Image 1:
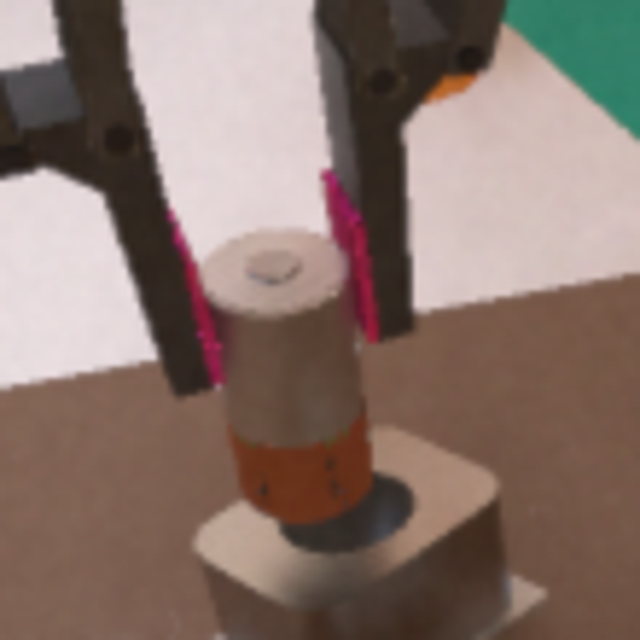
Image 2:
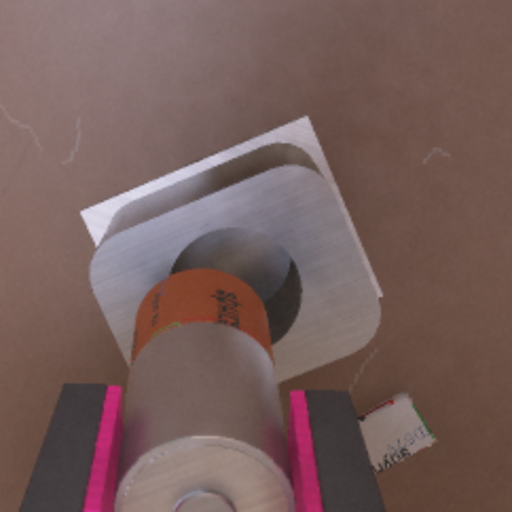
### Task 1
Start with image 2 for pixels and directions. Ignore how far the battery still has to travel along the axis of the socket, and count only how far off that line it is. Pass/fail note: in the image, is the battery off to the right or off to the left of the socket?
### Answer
Off to the left
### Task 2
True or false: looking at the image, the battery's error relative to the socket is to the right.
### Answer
False
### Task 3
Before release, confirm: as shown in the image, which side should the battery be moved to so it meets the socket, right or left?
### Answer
Right
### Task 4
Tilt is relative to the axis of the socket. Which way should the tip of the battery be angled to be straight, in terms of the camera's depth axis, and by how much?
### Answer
Away from the camera, 10°
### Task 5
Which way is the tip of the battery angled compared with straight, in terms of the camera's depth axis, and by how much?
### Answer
Toward the camera, 10°
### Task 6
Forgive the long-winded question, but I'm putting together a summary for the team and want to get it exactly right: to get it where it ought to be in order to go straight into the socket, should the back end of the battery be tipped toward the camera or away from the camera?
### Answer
Toward
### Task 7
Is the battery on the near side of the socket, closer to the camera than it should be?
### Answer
No
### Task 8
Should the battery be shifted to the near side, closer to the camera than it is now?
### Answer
Yes
